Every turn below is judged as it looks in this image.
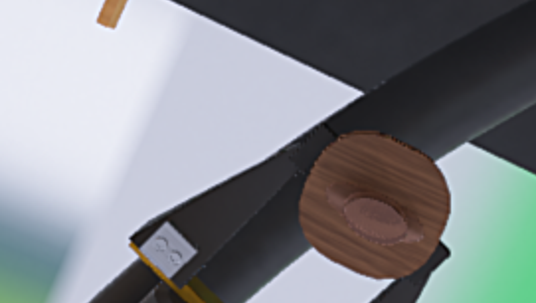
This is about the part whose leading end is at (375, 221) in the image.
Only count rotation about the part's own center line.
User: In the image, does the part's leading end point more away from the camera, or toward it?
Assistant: toward

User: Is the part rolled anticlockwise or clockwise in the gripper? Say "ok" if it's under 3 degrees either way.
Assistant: anticlockwise

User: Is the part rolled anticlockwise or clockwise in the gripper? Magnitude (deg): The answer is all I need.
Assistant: anticlockwise, 19 degrees
